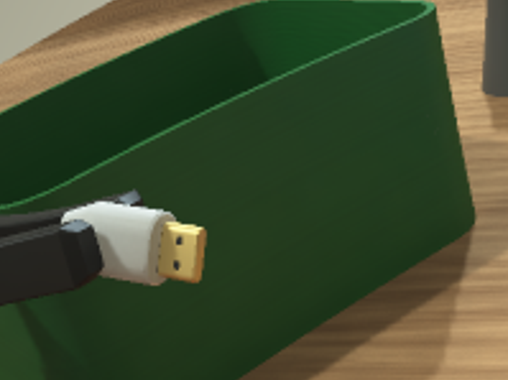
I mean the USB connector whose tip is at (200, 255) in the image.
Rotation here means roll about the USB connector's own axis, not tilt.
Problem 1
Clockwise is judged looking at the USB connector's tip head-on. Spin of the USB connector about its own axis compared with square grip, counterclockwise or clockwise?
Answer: Clockwise
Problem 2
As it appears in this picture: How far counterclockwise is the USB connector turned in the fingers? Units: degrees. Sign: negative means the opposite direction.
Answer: -16
